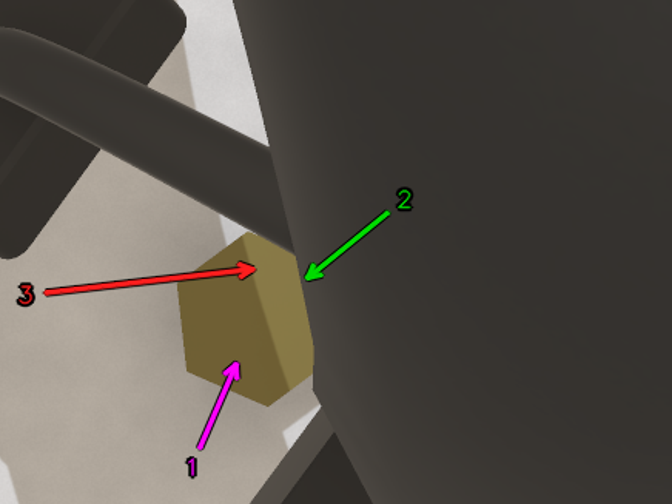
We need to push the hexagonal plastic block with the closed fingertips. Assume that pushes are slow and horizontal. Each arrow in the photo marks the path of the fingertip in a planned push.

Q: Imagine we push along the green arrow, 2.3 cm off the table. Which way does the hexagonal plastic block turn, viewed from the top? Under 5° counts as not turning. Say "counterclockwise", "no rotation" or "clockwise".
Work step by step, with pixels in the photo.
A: The push goes from [387, 212] to [307, 277].
In the photo, it goes mostly left.
The center of mass is at [257, 319].
The push's line passes through the center of mass.
Pushing left, through the center of mass, slides it with almost no turn.
Answer: no rotation
